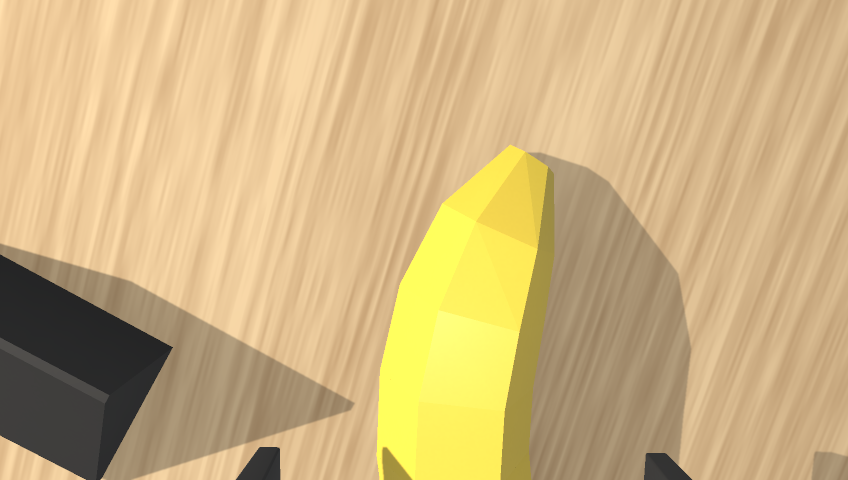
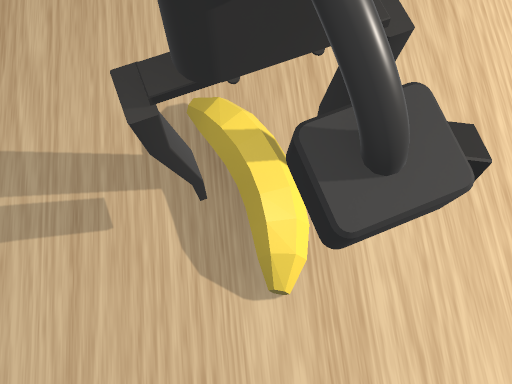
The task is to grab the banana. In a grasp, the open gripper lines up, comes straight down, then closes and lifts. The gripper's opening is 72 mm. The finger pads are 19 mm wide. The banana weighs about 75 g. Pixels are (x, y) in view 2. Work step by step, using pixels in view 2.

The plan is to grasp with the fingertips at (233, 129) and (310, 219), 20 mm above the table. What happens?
Way in: a finger hits the banana at (241, 116).
Answer: A finger hits the banana on the way in.
